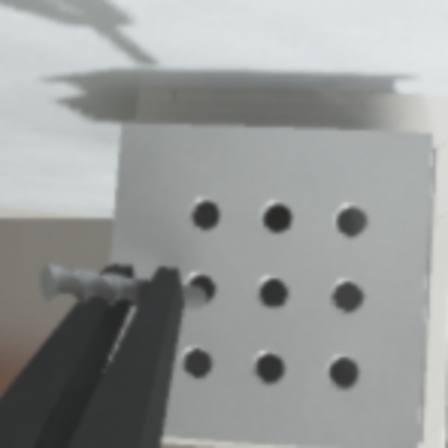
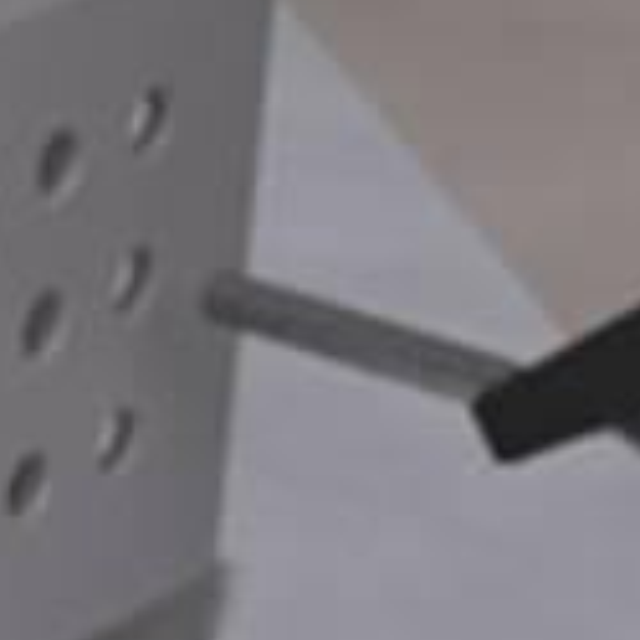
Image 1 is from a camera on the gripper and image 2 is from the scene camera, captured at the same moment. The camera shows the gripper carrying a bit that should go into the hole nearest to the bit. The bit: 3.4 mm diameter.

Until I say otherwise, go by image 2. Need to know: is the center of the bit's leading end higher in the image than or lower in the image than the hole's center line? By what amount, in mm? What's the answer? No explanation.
0.9 mm higher

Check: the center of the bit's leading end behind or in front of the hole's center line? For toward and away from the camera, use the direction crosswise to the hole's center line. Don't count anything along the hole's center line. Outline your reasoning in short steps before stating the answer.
Image 2: leading end at [212, 293], hole at [136, 284]
Image 1: leading end at [195, 298], hole at [199, 288]
Let g be the gap along the axis, d the offset away from image 2's camera, and s the offset downward in image 2
s ≈ -0.9 mm
In image 2 it looks 4.6 mm out along the axis: 0.88 g + 0.47 d = 4.6
In image 1 it looks 0.4 mm out along the axis: 0.26 g + 0.91 d - 0.32 s = 0.4
Solving: g = 6.1 mm, d = -1.6 mm
Final answer: In front
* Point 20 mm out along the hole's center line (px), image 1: [158, 283]
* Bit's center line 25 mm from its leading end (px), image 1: [138, 292]
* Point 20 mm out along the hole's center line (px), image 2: [414, 373]
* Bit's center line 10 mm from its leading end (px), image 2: [351, 338]
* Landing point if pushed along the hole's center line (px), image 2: [129, 266]
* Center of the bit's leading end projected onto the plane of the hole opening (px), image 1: [206, 299]
